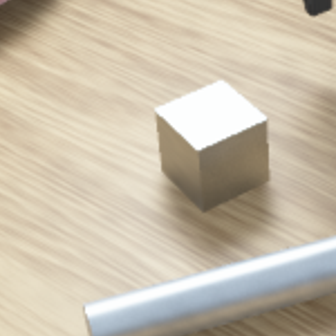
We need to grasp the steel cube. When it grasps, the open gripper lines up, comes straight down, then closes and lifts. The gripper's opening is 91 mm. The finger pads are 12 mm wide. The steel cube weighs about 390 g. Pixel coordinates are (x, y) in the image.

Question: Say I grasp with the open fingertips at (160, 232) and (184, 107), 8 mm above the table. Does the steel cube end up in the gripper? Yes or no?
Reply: No
